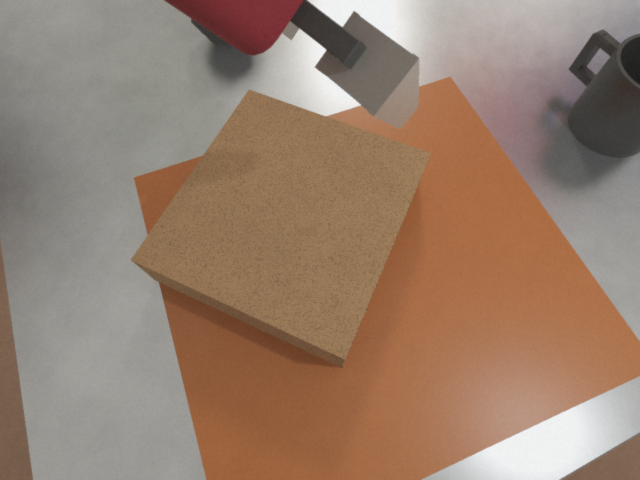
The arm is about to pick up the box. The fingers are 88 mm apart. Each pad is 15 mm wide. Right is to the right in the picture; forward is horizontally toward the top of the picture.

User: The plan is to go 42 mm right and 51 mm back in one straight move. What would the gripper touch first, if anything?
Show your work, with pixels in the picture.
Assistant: Path of the gripper's tip: (348, 69) to (431, 140)
Height above the table: 157 mm to 157 mm
Nothing is in the way.
Answer: Nothing
